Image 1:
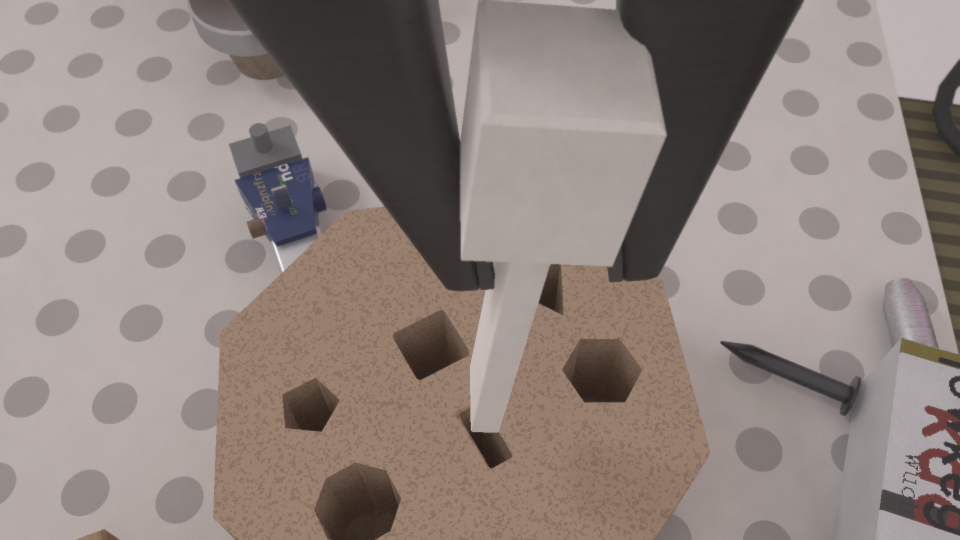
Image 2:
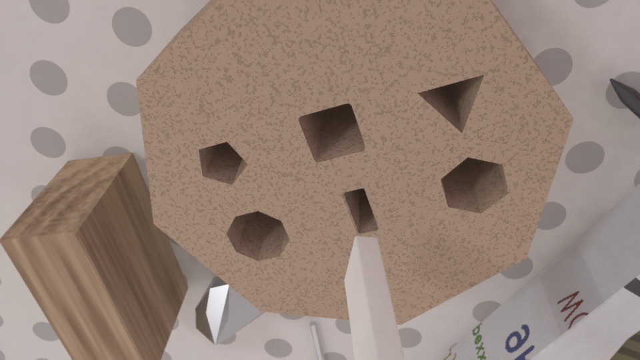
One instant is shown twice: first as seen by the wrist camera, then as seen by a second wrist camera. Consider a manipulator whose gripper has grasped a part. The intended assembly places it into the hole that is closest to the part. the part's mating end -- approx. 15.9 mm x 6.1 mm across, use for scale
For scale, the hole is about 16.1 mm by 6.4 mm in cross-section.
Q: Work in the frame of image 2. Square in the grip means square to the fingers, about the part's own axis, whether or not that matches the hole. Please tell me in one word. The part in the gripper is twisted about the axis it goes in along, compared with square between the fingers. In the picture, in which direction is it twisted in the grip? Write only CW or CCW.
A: CCW
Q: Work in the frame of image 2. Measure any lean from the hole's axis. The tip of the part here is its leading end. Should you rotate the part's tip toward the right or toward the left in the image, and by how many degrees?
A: Toward the right, 7°
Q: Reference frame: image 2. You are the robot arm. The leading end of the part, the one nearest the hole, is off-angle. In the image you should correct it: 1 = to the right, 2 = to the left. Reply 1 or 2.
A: 1
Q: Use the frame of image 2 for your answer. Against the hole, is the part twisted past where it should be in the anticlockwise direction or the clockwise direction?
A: clockwise
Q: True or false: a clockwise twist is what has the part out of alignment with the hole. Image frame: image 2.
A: True
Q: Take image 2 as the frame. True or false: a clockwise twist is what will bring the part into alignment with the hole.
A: False
